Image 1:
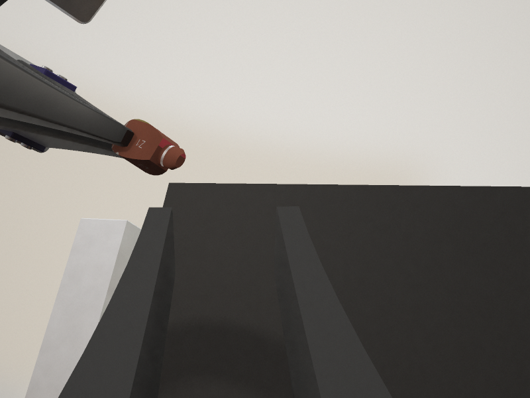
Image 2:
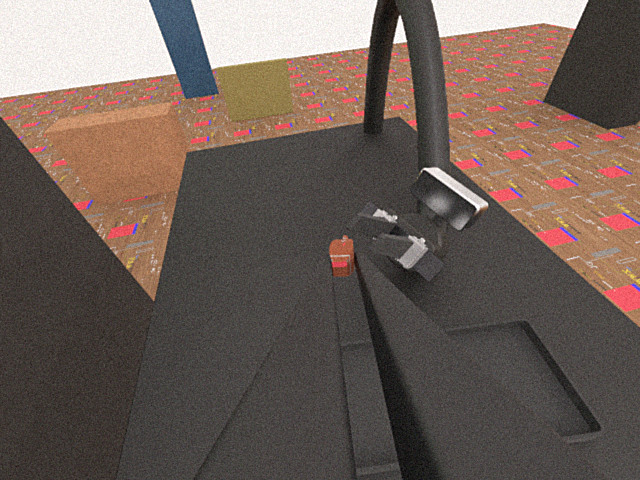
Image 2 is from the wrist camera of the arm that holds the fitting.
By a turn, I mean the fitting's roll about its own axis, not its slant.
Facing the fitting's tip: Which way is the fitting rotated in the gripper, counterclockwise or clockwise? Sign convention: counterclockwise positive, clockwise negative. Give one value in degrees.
-5.5
